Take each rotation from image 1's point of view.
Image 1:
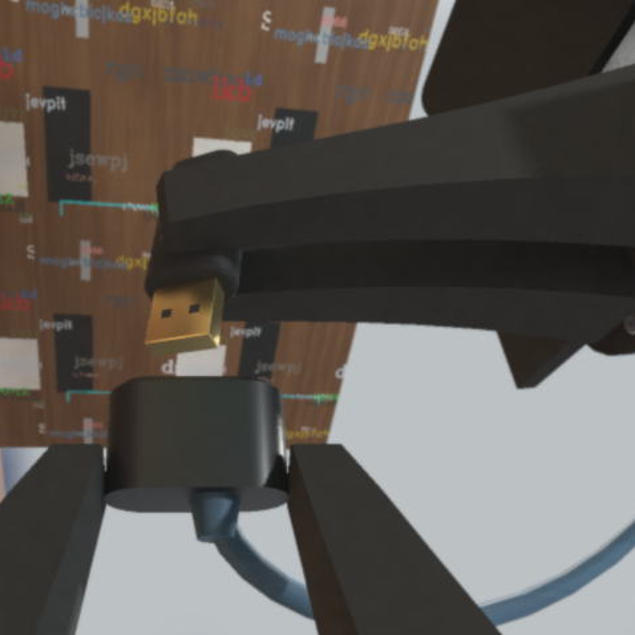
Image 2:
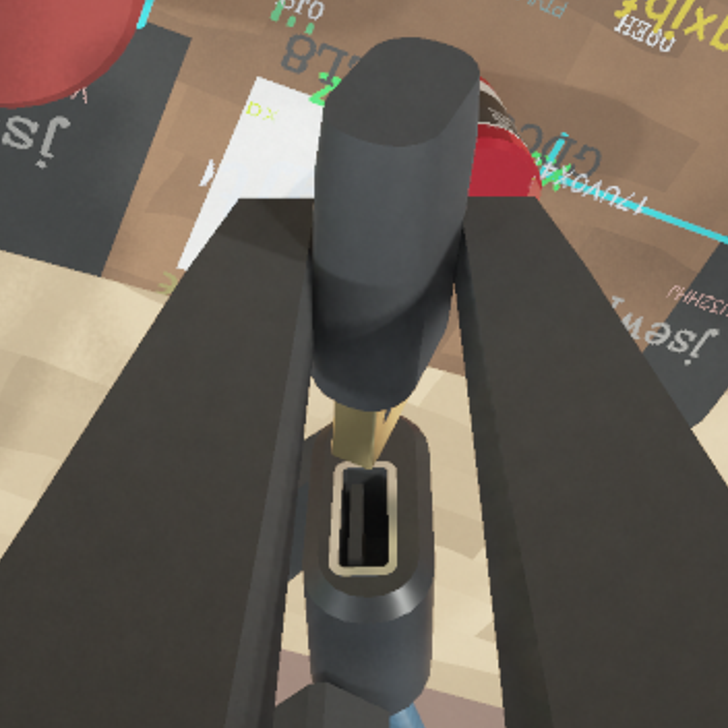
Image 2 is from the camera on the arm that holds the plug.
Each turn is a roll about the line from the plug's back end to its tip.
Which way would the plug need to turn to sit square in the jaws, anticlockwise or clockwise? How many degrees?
Clockwise, 24°
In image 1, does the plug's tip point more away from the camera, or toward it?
Toward
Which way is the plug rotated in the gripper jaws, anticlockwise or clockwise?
Anticlockwise
